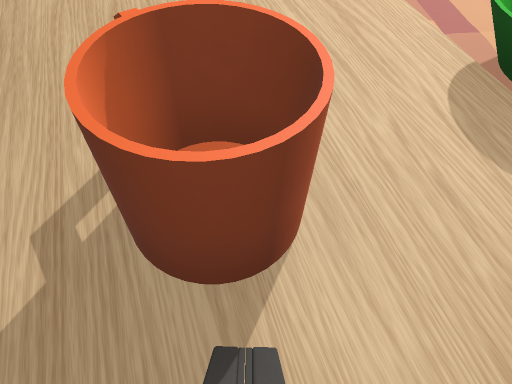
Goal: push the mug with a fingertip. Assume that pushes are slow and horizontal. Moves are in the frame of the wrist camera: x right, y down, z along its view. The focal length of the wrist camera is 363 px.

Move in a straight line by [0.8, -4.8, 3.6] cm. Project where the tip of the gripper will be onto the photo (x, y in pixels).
[265, 218]

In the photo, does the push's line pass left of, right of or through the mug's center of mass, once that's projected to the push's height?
Right of it

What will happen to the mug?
It slides, and turns counterclockwise by about 15° (seen from above).

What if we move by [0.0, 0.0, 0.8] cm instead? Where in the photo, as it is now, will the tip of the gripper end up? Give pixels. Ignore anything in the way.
[245, 350]

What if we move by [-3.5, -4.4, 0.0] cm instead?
[146, 236]
